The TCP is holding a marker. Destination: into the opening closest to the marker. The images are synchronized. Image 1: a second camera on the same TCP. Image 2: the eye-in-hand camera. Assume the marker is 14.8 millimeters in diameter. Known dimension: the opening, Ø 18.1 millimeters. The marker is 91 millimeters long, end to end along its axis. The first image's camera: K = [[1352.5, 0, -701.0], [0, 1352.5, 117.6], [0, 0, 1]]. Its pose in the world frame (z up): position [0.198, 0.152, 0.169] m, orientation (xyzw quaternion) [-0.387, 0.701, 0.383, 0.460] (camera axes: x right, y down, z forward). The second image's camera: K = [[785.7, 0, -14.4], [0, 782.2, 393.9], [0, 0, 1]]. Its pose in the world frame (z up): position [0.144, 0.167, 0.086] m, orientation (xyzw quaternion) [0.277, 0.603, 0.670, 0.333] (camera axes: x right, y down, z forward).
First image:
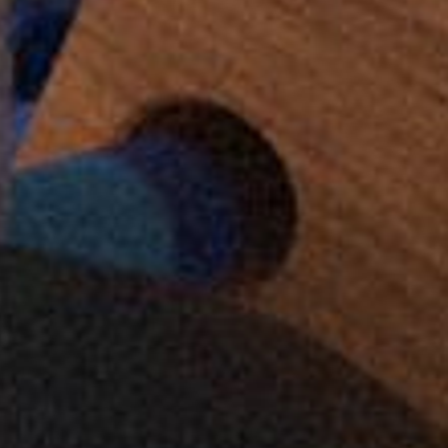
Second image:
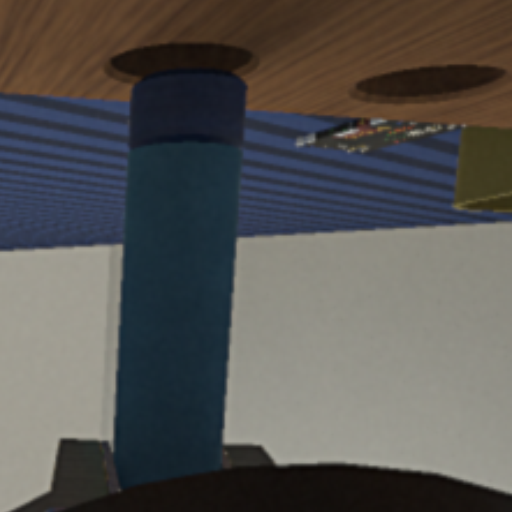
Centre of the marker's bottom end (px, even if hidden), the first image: (173, 211)
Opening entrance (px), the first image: (193, 196)
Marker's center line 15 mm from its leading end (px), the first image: (48, 244)
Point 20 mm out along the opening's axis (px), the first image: (26, 240)
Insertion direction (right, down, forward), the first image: [0.94, -0.18, 0.28]
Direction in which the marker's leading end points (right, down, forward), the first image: [0.94, -0.18, 0.28]
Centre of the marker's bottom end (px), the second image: (188, 81)
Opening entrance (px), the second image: (179, 67)
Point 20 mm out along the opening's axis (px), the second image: (170, 223)
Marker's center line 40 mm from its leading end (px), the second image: (170, 384)
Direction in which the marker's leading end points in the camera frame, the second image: [0.03, -0.99, -0.12]
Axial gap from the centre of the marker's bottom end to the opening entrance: 1.7 mm
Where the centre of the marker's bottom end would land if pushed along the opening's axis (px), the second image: (189, 68)
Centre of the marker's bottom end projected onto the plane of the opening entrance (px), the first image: (187, 207)
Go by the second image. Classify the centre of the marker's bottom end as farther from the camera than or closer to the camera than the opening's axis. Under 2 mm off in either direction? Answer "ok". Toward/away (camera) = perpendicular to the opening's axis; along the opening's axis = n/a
ok
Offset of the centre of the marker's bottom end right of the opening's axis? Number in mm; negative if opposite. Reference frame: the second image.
1.3
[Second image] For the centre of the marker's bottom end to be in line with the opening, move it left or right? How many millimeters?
Left, 1.3 mm
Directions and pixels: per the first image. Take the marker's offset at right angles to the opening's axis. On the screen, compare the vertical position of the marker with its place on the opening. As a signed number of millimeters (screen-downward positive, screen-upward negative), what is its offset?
+0.8 mm
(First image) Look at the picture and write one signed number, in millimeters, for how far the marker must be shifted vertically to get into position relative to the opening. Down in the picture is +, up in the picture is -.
-0.8 mm
